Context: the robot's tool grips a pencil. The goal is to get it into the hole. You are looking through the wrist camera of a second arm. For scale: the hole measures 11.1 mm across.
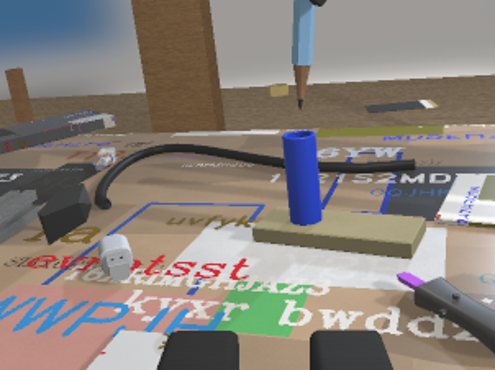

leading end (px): [299, 109]
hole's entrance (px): [298, 134]
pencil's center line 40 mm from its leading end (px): [304, 11]
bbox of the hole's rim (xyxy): [285, 131, 311, 137]
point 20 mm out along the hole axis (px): [294, 87]
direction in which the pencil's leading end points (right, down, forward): [-0.02, 0.94, 0.35]
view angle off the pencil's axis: 76°
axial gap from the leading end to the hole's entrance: 10.4 mm
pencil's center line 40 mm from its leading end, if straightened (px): [291, 12]
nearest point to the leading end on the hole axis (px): [296, 110]
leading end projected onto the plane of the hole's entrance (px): [302, 133]
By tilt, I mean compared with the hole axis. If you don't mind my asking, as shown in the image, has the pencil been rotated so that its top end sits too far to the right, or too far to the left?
Its top end sits 7° too far to the right.
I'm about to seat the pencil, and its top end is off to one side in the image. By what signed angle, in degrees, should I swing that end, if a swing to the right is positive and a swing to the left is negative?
-7°
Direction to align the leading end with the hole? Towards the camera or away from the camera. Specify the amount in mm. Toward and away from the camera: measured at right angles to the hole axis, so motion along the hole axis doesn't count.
Can't tell exactly from this view: probably between 8.0 mm towards and 5.0 mm away. I'd look again from closer, or from another side.
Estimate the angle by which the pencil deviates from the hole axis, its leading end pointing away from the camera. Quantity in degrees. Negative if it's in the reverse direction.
2
